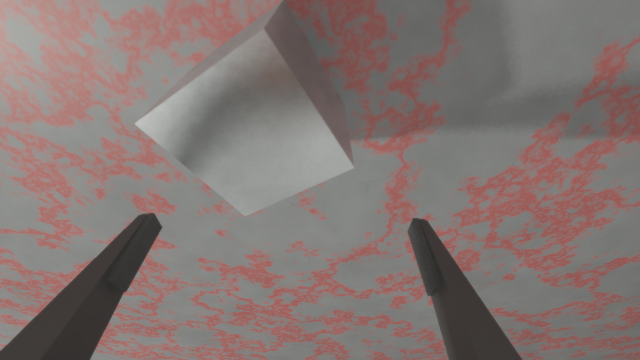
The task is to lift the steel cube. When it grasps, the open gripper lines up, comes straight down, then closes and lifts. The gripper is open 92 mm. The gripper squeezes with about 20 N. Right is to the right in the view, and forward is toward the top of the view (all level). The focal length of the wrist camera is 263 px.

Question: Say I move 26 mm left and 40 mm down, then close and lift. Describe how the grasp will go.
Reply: It slips out as the fingers close.
